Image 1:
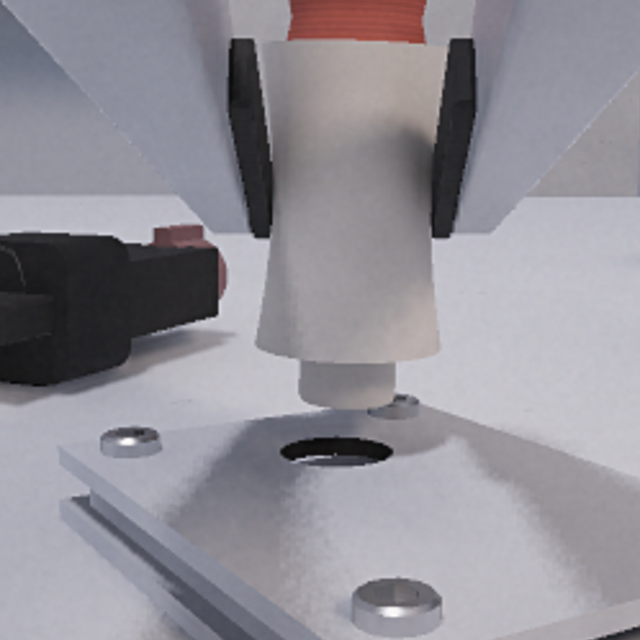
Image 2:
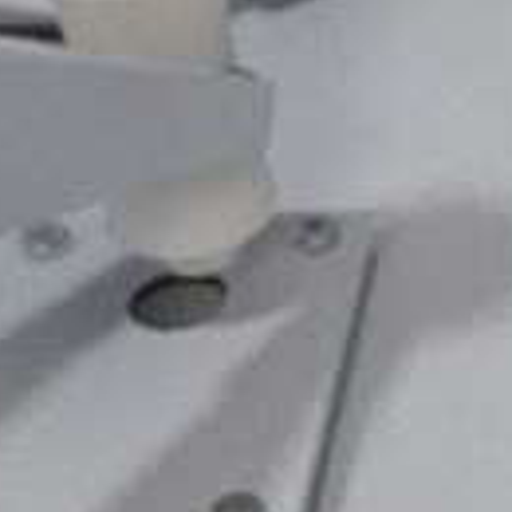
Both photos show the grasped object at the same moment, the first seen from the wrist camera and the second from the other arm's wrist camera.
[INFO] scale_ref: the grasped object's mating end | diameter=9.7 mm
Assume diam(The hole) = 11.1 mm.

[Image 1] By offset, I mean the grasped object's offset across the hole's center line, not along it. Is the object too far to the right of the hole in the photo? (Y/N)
Y
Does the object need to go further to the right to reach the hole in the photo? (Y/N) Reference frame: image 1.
N
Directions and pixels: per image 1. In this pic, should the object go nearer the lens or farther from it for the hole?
Nearer
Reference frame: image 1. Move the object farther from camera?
No
